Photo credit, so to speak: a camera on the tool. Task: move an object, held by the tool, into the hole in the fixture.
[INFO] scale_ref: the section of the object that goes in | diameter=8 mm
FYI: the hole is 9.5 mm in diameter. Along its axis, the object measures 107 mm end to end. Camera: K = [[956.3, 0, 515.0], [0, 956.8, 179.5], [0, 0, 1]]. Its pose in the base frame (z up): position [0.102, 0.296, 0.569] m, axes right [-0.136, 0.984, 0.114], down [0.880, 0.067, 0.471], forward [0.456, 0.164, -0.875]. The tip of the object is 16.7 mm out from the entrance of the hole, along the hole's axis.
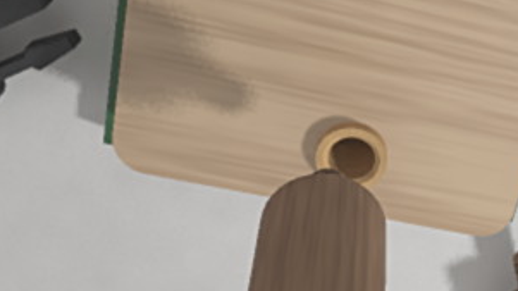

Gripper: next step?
Move the object 3.9 mm to the right and 2.7 mm further from the camera. Then push it straight in.
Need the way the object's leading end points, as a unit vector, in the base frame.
[0.02, -0.01, -1.00]
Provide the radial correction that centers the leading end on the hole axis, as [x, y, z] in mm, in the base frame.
[2.9, 3.8, 0.0]
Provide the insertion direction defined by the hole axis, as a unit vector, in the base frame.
[0.00, 0.00, -1.00]
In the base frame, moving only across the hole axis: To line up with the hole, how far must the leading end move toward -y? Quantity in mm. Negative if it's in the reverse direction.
-3.8
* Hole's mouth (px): [351, 160]
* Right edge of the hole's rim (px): [375, 162]
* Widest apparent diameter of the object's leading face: 43 px
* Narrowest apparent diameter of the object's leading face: 37 px
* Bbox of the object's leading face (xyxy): [306, 167, 348, 204]
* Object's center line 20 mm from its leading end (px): [322, 242]
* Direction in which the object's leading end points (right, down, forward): [-0.13, -0.45, 0.88]
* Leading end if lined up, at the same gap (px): [348, 201]
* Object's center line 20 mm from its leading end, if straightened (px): [320, 244]
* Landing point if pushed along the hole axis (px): [332, 146]
